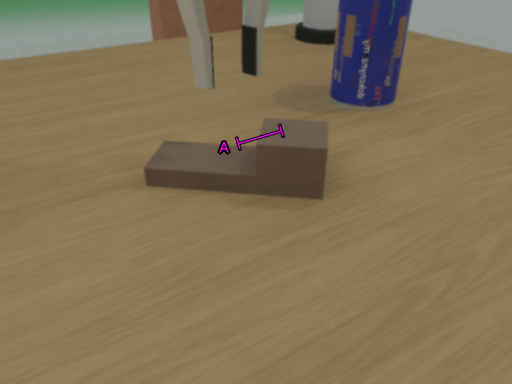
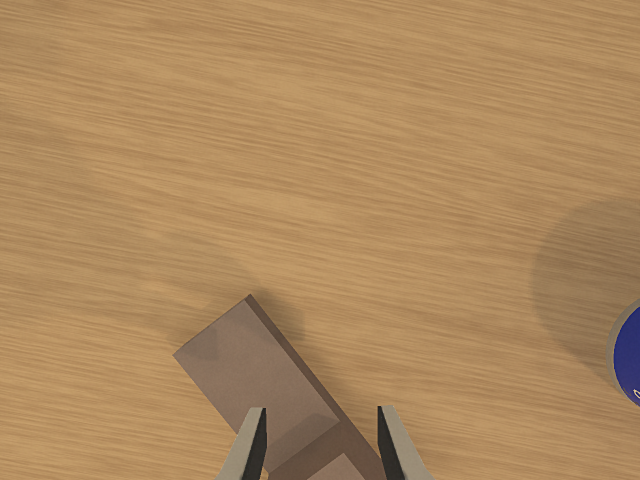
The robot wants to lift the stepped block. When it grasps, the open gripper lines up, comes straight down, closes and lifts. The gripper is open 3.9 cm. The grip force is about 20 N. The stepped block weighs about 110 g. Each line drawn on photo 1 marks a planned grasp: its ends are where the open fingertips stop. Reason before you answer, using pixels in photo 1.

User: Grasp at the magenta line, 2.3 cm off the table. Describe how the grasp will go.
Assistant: Open fingertips: [238, 143] and [281, 130]
Way in: clear.
The fingers overlap it by 1.4 cm from their tips.
They only catch its edge, so the first finger pushes it aside.
Answer: A finger catches its edge, and pushes it aside.
